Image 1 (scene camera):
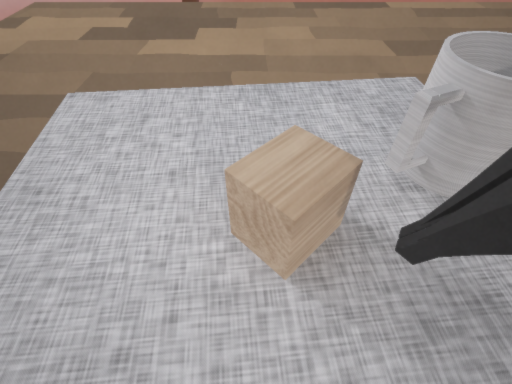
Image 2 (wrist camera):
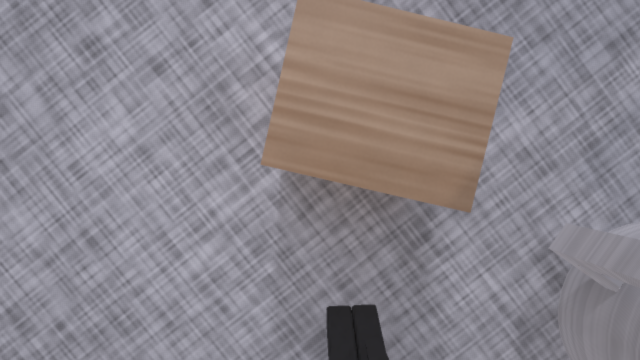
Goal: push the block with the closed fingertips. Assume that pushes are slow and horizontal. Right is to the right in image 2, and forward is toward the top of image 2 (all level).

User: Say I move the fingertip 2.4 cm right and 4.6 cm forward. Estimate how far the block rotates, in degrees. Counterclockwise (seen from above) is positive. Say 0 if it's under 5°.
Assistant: 17

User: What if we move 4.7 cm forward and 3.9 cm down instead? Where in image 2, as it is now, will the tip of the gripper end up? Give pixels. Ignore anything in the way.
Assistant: (341, 170)

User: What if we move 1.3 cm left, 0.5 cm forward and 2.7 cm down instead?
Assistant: (311, 275)

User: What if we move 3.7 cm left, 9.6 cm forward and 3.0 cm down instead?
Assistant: (251, 46)

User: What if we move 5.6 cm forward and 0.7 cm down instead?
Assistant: (349, 146)
